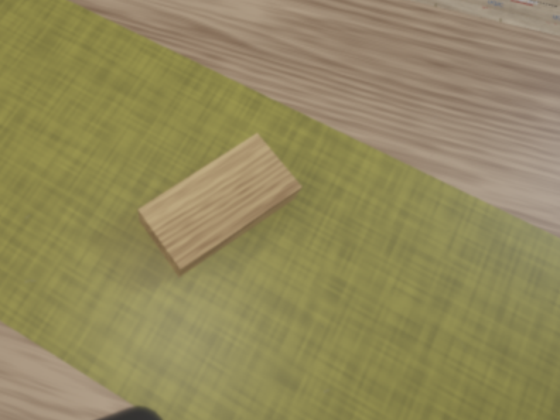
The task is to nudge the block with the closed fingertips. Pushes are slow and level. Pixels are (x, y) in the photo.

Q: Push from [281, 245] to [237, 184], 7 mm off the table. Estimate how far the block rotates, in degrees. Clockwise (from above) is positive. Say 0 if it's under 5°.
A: -32
